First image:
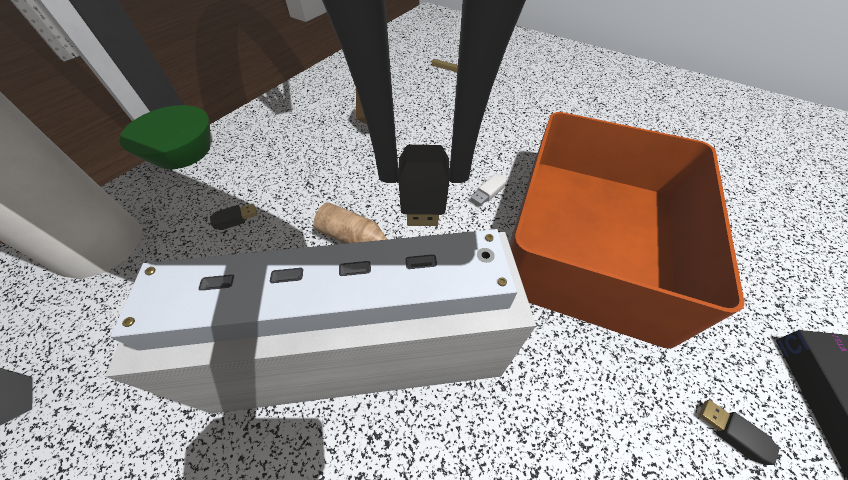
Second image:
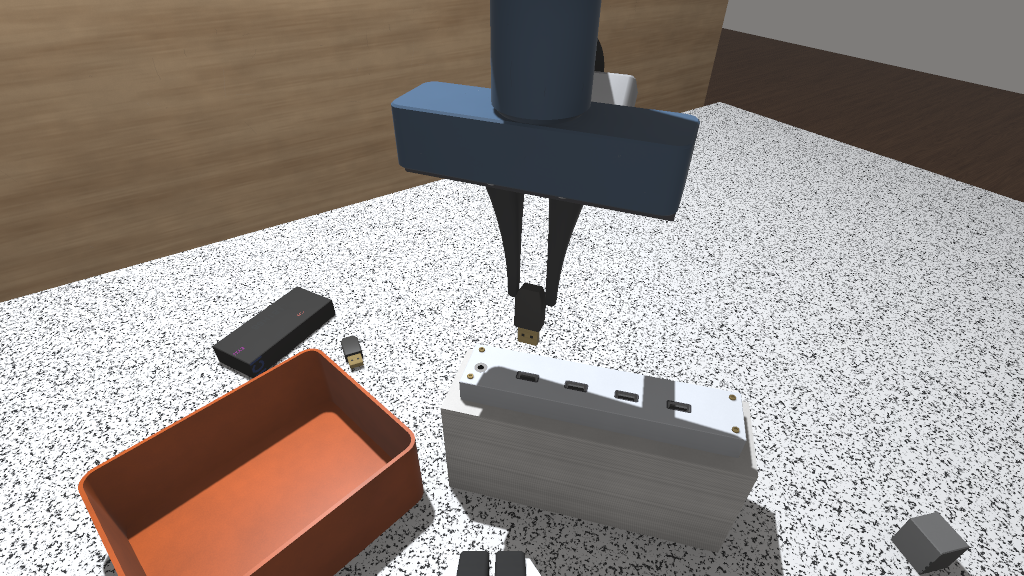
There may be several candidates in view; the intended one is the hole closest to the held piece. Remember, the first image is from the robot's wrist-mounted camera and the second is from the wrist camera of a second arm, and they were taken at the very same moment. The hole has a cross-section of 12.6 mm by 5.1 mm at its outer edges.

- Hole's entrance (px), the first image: (421, 261)
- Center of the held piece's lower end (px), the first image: (422, 221)
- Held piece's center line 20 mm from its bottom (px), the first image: (423, 189)
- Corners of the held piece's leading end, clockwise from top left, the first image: (407, 216), (437, 216), (438, 226), (407, 226)
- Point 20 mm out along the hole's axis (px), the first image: (420, 235)
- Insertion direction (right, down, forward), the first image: [0.00, 0.59, 0.81]
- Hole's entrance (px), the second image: (527, 376)
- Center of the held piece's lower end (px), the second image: (527, 341)
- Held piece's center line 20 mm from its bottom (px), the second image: (529, 313)
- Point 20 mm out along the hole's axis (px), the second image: (528, 353)
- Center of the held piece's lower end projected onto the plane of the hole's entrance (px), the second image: (526, 376)
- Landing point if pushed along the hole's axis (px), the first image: (422, 261)
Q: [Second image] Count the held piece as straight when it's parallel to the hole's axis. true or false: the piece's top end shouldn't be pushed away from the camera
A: true
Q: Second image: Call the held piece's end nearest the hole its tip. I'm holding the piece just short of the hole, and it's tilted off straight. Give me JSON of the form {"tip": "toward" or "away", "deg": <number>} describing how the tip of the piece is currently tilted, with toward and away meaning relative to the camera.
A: {"tip": "toward", "deg": 7}
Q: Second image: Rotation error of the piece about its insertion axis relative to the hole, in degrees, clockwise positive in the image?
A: +7
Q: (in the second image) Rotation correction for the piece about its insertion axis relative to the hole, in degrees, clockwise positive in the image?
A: -7
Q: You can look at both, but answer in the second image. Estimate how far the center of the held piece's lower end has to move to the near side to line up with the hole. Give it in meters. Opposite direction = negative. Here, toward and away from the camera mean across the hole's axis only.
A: 0.0003
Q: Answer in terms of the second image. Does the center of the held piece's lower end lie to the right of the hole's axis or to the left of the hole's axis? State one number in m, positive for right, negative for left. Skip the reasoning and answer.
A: -0.0007
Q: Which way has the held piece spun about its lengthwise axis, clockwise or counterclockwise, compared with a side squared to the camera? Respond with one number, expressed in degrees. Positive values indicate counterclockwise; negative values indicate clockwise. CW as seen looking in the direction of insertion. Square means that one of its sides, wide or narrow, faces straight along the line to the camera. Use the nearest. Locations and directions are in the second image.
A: -17
